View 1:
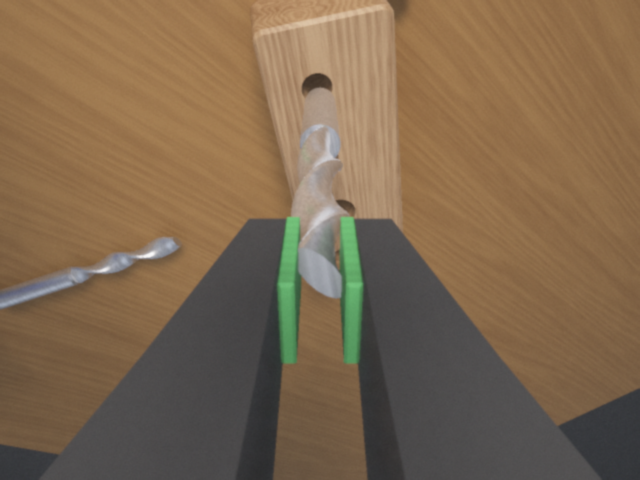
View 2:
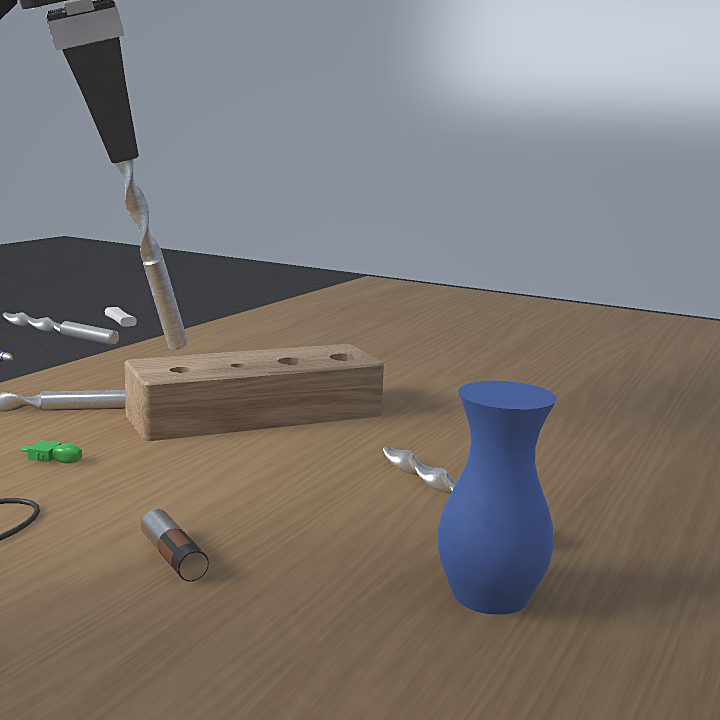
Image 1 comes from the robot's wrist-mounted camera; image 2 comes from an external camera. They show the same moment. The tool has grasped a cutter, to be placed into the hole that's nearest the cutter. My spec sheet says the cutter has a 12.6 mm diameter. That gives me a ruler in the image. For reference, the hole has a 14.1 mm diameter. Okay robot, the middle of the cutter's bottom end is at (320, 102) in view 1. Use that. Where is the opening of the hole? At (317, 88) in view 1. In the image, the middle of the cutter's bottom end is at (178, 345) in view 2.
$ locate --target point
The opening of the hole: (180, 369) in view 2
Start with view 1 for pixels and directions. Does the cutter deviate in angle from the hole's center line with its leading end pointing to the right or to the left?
right

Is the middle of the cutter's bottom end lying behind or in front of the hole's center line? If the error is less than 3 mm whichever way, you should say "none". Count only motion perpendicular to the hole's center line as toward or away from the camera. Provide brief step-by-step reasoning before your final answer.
View 1: leading end at (320, 102), hole at (317, 88)
View 2: leading end at (178, 345), hole at (180, 369)
Let g be the gap along the axis, d the offset away from view 1's camera, and s the offset to the right in view 1
s ≈ -0.4 mm
In view 1 it looks 5.9 mm out along the axis: 0.46 g + 0.89 d = 5.9
In view 2 it looks 15.0 mm out along the axis: 0.96 g + 0.09 d + 0.25 s = 15.0
Solving: g = 15.9 mm, d = -1.6 mm
=> none

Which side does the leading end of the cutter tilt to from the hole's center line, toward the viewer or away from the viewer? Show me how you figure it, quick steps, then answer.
If it were straight, the cutter would be seen about 29° from end-on
It's seen about 12° from end-on
Its tail end leans 29 - 12 = 17° toward the viewer, so its leading end points away from the viewer
=> away
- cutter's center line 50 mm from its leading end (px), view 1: (320, 137)
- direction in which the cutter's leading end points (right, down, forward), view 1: [0.00, -0.48, 0.88]
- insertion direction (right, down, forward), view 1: [-0.14, -0.69, 0.71]
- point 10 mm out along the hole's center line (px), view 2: (180, 354)
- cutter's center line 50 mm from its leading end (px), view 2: (156, 272)
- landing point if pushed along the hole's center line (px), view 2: (178, 370)
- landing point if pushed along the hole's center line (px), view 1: (315, 85)

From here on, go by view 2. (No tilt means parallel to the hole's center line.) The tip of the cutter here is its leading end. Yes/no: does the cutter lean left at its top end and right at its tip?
yes

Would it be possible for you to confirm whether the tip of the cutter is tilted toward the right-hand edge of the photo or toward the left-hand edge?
It is tilted toward the right-hand edge.
